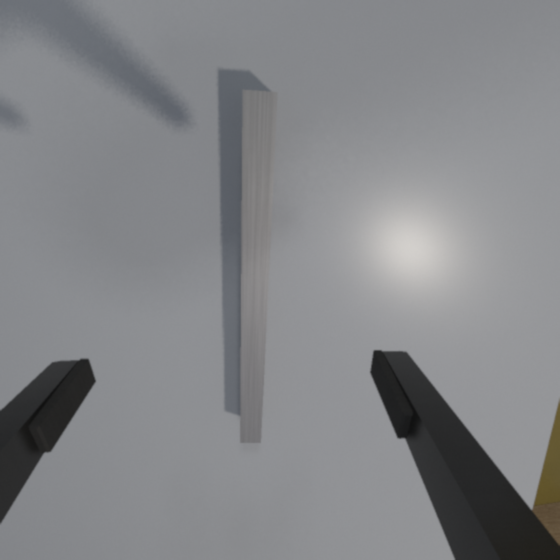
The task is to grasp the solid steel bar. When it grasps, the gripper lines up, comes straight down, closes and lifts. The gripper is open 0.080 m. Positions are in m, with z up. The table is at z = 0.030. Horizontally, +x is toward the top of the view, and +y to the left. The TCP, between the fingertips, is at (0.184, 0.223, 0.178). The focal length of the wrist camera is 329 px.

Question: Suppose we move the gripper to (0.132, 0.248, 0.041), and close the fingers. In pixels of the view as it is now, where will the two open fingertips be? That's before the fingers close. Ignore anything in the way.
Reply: (164, 297) and (274, 294)

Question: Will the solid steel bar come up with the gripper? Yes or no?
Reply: Yes

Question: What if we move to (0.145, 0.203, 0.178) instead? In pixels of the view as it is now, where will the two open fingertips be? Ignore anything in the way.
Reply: (183, 456) and (415, 447)

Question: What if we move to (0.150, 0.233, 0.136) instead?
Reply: (134, 364) and (313, 358)

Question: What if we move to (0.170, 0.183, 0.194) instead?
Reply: (235, 448) and (529, 436)

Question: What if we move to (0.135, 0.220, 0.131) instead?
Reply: (171, 381) and (337, 376)

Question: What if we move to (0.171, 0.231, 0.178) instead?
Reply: (78, 402) and (342, 394)

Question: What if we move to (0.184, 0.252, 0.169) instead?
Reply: (10, 351) and (271, 344)
